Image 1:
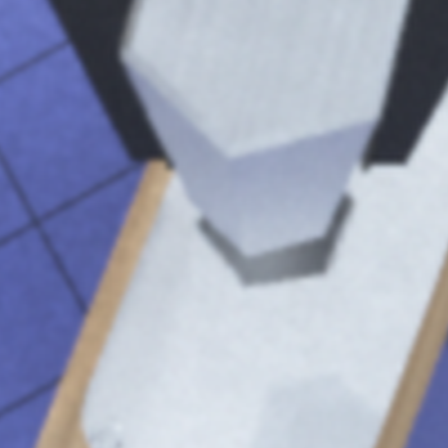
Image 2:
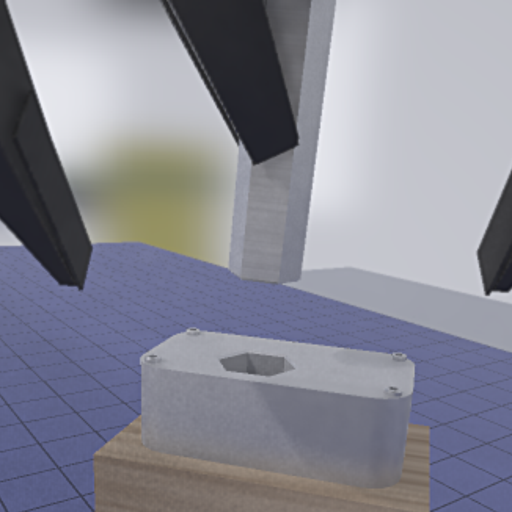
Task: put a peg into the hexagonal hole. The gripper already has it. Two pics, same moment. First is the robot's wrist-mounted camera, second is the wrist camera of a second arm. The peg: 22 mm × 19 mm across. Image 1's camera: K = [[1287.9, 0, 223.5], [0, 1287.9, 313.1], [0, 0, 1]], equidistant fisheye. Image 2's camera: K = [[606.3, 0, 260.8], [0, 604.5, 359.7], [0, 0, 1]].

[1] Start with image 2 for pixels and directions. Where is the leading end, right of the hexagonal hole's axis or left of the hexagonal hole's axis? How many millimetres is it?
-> right, 1 mm

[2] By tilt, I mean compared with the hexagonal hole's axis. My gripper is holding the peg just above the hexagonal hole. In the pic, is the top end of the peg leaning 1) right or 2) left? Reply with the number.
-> 1

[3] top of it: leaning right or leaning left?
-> right

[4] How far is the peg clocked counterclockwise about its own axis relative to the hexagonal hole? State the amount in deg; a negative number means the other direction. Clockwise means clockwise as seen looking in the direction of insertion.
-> 7

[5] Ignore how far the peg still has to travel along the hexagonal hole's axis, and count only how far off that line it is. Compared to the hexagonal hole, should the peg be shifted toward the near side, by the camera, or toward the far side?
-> Toward the far side, 2 mm.
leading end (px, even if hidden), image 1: x=266, y=181
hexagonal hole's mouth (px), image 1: x=275, y=212
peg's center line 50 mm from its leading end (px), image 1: x=266, y=112
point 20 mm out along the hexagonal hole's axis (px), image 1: x=280, y=189
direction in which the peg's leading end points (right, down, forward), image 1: [0.03, 0.04, 1.00]
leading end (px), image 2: x=263, y=276
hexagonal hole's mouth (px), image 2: x=257, y=362
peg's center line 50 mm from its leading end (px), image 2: x=283, y=96
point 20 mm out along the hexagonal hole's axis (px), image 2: x=260, y=300
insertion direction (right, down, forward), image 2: [-0.05, 0.95, 0.31]
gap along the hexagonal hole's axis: 28 mm
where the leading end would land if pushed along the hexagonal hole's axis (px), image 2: x=259, y=364
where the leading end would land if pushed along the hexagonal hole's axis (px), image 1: x=262, y=213

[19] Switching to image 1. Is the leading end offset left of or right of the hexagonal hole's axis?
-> left

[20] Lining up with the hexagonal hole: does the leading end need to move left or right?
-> right

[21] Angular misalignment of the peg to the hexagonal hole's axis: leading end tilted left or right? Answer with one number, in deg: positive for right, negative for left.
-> 1

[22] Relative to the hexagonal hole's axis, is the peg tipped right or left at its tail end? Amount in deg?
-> left, 1 degree
